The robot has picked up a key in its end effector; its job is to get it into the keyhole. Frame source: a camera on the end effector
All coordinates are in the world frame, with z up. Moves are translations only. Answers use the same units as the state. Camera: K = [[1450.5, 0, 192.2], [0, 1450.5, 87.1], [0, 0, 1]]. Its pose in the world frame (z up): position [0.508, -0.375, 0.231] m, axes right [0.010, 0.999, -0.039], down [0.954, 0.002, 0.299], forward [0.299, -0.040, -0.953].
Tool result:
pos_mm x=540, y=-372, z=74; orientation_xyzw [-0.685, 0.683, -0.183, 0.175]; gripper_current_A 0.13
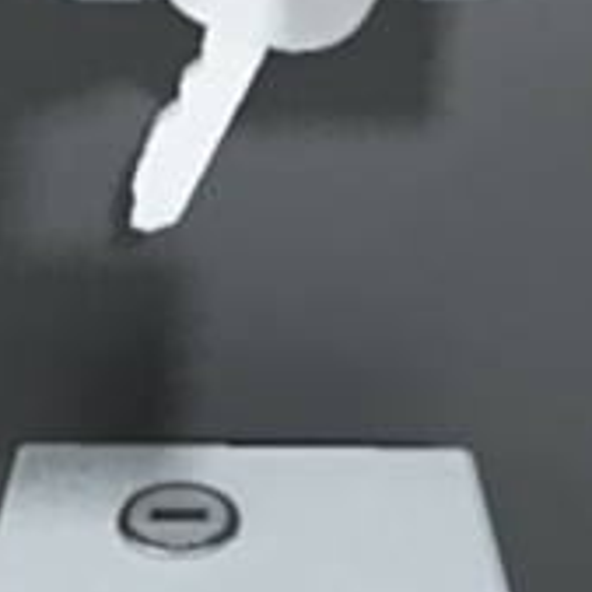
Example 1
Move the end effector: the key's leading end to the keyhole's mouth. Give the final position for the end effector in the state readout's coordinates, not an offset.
x=585, y=-368, z=71
